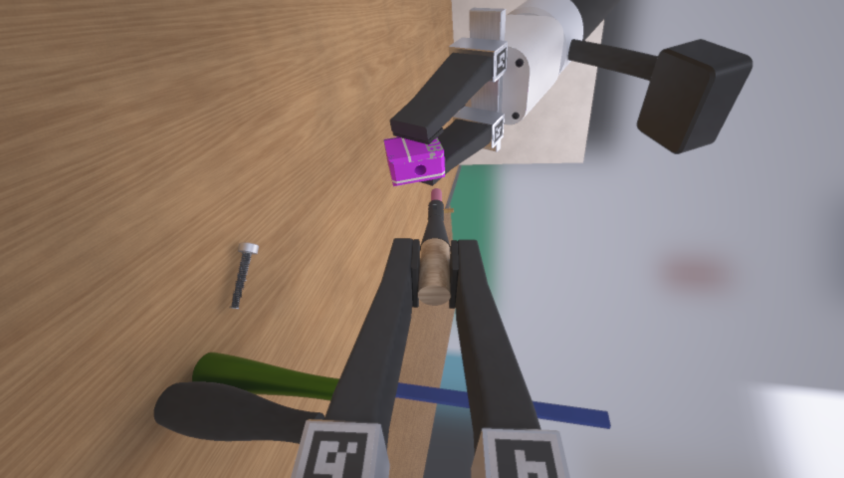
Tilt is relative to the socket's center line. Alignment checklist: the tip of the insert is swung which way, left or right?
right
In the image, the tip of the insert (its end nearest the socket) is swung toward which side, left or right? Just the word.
right
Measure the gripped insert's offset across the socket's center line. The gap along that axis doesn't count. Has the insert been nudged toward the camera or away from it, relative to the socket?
Away from it
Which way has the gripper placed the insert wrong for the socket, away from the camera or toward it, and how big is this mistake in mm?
Away from the camera, 8.8 mm.
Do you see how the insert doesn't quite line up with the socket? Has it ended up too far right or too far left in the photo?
It's ended up too far right.
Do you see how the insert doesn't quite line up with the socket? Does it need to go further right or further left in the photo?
It needs to go further left.
